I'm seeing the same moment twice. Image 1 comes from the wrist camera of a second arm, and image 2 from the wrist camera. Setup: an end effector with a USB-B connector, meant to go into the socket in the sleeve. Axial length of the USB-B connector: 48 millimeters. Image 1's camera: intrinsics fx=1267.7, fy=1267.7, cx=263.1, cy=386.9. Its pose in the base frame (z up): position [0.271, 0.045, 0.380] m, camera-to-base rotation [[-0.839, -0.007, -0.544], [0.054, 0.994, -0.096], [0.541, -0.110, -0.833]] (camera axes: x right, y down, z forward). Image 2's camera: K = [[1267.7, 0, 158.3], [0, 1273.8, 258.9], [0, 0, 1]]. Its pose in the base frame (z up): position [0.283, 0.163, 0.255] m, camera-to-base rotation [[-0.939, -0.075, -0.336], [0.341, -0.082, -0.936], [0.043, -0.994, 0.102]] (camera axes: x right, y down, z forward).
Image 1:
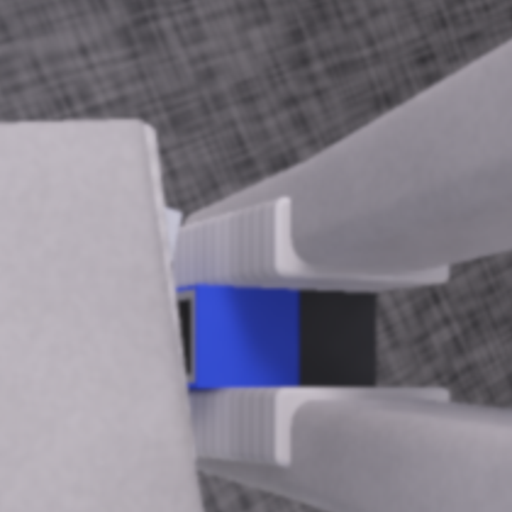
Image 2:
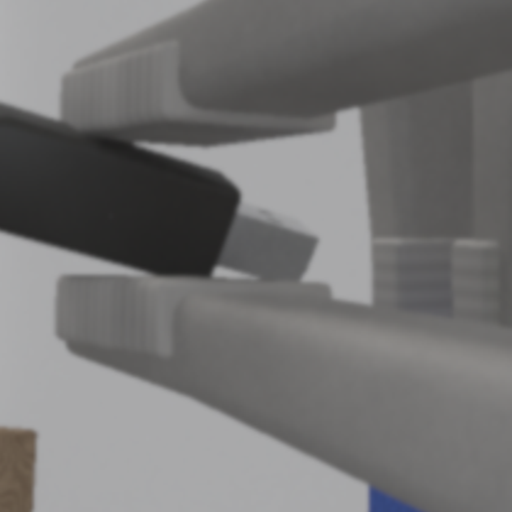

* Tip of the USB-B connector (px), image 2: x=299, y=255
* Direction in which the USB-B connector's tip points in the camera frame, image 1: [0.72, 0.00, 0.69]
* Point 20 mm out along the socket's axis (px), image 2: x=254, y=398
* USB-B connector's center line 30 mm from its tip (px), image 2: x=79, y=189

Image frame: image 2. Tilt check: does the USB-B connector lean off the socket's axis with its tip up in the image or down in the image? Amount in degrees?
Down, 14°
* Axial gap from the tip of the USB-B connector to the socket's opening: 11 mm
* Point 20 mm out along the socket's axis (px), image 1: x=6, y=333
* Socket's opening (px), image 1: x=176, y=337
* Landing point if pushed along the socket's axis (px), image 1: x=246, y=251

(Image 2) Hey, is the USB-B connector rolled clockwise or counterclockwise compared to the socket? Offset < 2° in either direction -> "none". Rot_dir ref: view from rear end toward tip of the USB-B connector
Clockwise

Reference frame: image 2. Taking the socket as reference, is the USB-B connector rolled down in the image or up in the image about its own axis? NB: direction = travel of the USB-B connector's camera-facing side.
Down
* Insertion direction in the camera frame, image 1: [0.87, 0.00, 0.49]
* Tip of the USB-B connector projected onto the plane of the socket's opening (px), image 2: x=372, y=256

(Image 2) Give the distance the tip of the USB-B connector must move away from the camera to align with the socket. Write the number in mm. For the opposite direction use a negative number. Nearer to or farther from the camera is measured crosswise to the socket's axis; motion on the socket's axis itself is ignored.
-7

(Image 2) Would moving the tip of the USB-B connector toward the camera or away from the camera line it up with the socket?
Toward
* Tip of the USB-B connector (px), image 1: x=152, y=245
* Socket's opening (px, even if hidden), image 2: x=402, y=394

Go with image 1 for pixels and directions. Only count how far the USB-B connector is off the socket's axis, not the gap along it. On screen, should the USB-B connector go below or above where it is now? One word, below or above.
below

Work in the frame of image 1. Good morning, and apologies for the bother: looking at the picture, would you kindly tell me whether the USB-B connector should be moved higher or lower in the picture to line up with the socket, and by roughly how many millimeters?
Lower, by 10 mm
